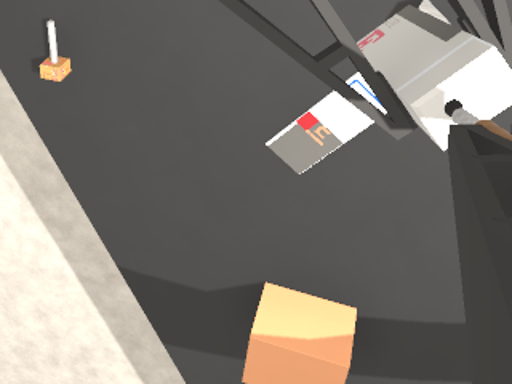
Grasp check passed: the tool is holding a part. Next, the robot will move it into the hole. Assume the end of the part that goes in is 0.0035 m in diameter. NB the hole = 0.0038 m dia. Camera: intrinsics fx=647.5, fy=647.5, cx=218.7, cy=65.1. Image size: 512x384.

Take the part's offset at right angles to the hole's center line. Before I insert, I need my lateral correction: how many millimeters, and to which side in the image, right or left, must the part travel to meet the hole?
0.8 mm, left
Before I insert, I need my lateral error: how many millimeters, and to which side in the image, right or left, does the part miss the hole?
0.8 mm, right
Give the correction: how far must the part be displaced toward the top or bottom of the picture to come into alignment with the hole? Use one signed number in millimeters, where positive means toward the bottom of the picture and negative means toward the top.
-1.1 mm
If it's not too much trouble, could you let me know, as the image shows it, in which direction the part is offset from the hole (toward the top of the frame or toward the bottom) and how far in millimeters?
Toward the bottom of the frame, 1.1 mm
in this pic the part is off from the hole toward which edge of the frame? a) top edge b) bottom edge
b
